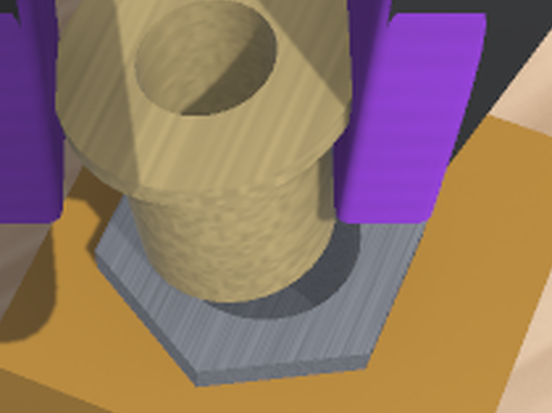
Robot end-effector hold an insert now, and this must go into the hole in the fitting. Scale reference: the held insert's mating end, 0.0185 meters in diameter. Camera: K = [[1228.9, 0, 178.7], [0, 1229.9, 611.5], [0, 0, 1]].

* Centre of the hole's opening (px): [262, 232]
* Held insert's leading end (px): [236, 216]
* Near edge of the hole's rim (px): [255, 319]
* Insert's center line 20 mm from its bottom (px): [205, 59]
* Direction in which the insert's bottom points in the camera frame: [0.17, 0.32, 0.93]
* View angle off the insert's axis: 37°
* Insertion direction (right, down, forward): [0.00, 0.29, 0.96]
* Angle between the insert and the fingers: 10°
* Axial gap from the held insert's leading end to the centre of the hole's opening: 0.0017 m
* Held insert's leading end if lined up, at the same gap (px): [263, 221]
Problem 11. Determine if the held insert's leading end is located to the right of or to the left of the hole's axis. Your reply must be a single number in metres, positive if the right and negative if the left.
-0.0026
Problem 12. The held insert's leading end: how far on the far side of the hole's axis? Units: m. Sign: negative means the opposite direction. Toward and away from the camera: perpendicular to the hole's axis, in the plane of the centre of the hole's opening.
0.0003
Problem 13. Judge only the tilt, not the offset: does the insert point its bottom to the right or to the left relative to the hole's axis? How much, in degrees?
Right, 10°
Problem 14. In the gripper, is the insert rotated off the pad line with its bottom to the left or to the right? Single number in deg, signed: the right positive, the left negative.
10
